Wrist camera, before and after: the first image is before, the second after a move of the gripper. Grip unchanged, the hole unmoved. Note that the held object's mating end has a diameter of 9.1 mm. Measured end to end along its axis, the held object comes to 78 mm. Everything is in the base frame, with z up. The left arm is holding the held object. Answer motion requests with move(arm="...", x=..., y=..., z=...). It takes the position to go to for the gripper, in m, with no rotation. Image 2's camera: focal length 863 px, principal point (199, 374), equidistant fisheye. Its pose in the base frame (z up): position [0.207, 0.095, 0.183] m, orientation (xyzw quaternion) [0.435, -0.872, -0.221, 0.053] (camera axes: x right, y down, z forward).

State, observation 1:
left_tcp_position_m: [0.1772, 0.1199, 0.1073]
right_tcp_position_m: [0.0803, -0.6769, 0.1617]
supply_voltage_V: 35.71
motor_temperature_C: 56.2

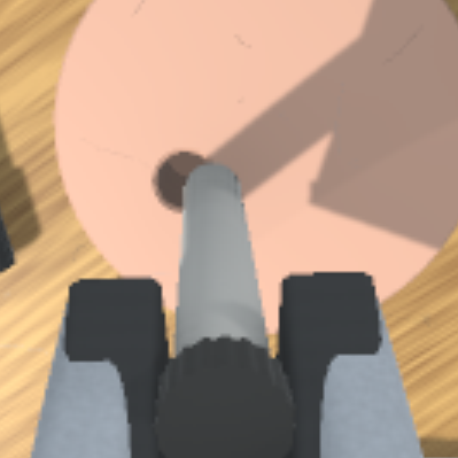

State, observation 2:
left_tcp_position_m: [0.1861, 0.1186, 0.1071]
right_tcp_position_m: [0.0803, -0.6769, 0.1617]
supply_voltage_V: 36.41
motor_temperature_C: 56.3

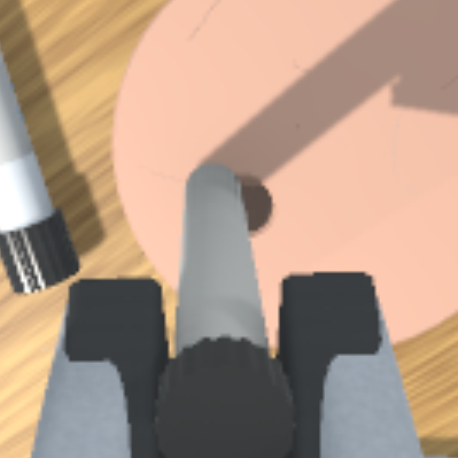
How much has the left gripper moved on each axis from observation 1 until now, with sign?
[0.0089, -0.0013, -0.0002]

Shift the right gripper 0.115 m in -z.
move(arm="right", x=0.0803, y=-0.6769, z=0.0467)
